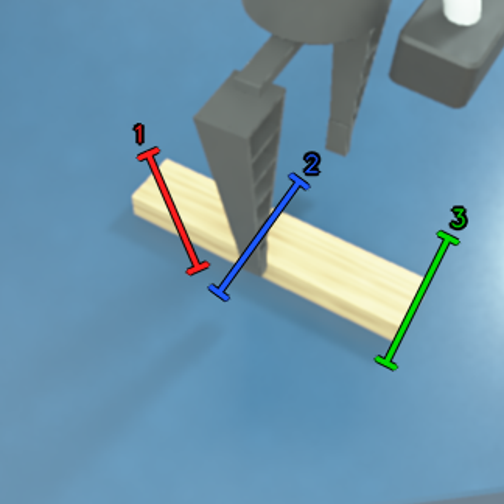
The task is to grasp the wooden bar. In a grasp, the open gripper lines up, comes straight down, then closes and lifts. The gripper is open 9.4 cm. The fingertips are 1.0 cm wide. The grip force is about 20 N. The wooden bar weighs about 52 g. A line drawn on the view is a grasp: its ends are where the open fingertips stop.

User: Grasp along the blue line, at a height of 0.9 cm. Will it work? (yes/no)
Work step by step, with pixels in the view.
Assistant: Open fingertips: (218, 292) and (299, 181)
Way in: clear.
The fingers overlap it by 0.6 cm from their tips.
Width at the pads: 3.4 cm
Once gripped, the pads press on it head-on.
Weight: about 52 g
Center of mass: (274, 245), 1.0 cm horizontally from the middle of where it's gripped
The pads can hold that.
Answer: yes
